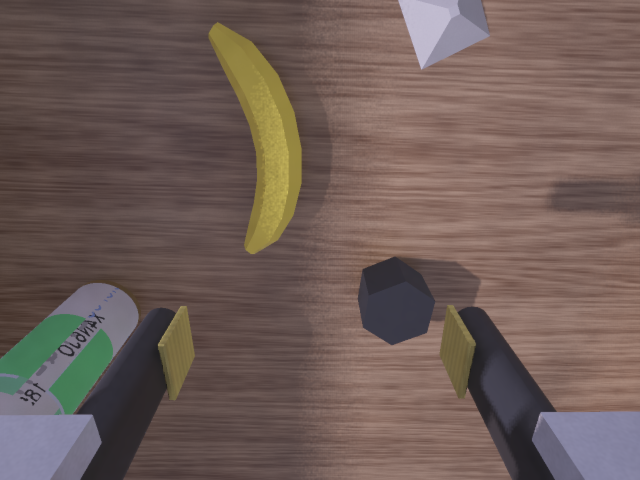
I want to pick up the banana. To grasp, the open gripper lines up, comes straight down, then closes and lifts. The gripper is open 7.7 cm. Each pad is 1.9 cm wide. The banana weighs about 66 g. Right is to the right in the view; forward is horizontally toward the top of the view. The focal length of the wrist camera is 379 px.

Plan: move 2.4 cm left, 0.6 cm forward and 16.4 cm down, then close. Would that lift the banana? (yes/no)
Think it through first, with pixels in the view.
Open fingertips: (226, 178) and (337, 178)
Their height above the table: 0.5 cm
Way in: clear.
The fingers overlap it by 2.1 cm from their tips.
Width at the pads: 3.1 cm
Once gripped, the pads press on it about 5° from head-on.
Weight: about 66 g
Center of mass: (267, 151), 2.1 cm horizontally from the middle of where it's gripped
The pads can hold that.
Answer: yes
